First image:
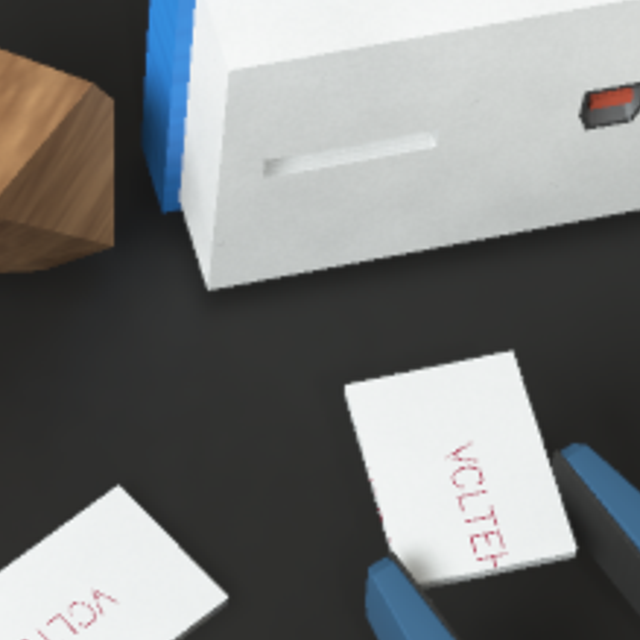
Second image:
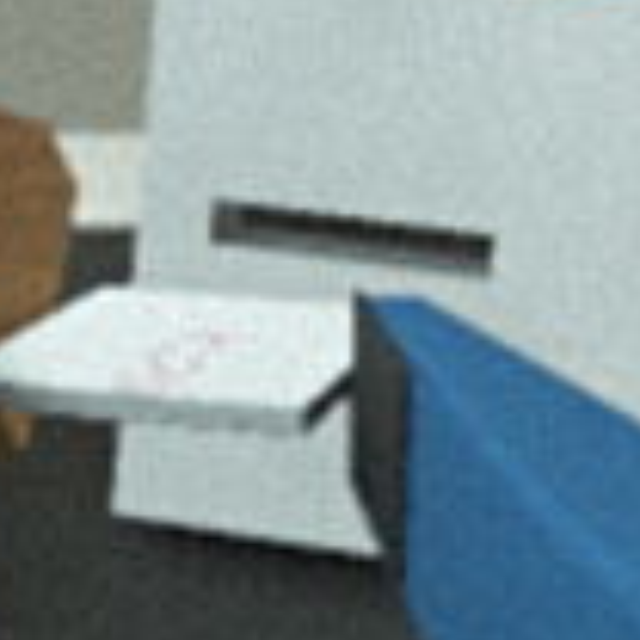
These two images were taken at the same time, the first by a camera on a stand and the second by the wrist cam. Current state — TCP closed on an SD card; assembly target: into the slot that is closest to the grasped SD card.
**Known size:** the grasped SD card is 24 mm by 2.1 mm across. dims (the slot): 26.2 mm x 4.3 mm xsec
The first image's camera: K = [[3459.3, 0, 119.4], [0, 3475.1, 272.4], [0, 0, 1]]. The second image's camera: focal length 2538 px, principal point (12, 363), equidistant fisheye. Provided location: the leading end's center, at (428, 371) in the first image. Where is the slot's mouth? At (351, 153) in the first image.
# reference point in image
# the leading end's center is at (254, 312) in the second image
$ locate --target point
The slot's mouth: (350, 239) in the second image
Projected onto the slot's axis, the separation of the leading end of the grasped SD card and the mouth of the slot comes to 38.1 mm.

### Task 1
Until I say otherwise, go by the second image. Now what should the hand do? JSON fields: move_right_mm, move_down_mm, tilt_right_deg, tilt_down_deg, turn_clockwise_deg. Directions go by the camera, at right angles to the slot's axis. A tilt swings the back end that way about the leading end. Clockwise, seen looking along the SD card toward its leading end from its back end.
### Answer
{"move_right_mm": -0.3, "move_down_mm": -0.3, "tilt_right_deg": 2, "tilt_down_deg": -1, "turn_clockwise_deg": 4}
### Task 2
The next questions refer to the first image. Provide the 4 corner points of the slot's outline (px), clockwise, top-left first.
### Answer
(264, 160), (439, 129), (436, 146), (262, 178)
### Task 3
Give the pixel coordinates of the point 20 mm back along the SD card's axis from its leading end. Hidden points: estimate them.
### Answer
(466, 495)
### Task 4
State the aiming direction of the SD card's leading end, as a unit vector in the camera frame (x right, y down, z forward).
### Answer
[-0.21, -0.82, 0.53]
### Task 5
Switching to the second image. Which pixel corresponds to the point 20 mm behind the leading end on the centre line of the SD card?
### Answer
(177, 366)
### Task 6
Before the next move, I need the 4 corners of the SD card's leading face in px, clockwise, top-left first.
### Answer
(104, 288), (409, 309), (408, 337), (104, 314)
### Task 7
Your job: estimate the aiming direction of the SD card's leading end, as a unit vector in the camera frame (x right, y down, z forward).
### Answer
[0.35, -0.20, 0.91]
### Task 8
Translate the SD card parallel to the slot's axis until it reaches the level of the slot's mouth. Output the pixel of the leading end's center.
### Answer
(352, 242)
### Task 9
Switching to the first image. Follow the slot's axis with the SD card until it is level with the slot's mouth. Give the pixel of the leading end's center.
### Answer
(352, 154)
